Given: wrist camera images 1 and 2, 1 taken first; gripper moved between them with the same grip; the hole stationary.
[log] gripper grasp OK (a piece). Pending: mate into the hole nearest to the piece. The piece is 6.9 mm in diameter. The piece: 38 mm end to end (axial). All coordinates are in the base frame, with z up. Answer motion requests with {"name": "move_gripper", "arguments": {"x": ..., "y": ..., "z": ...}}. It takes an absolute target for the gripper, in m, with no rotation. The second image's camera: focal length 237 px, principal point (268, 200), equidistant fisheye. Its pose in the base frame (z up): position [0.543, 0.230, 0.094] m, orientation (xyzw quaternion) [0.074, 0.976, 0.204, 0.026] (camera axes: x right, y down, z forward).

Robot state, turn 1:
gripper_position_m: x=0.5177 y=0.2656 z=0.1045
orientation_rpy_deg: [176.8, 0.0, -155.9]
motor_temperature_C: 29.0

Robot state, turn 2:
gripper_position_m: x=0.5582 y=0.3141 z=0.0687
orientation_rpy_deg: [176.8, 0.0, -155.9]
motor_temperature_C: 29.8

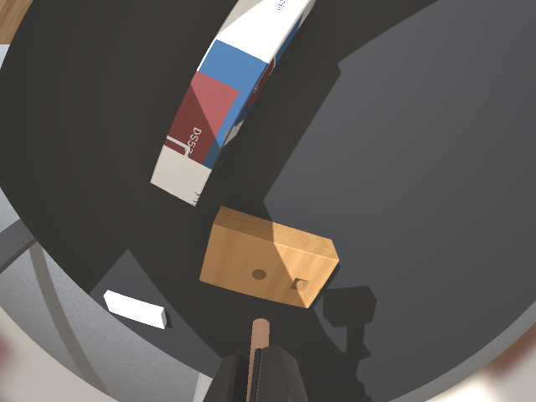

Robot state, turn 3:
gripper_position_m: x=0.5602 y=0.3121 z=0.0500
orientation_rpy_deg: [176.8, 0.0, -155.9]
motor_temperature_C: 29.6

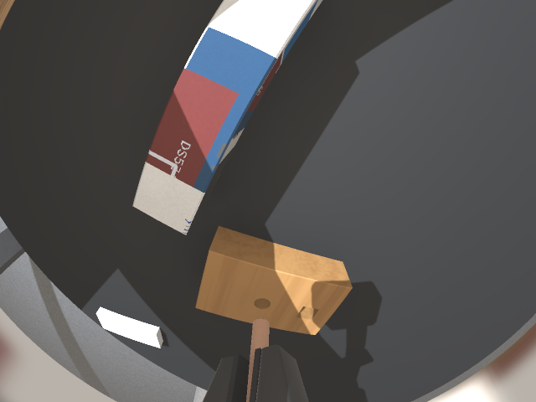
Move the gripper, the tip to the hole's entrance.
{"name": "move_gripper", "arguments": {"x": 0.5601, "y": 0.3121, "z": 0.0391}}
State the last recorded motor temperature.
29.6 C
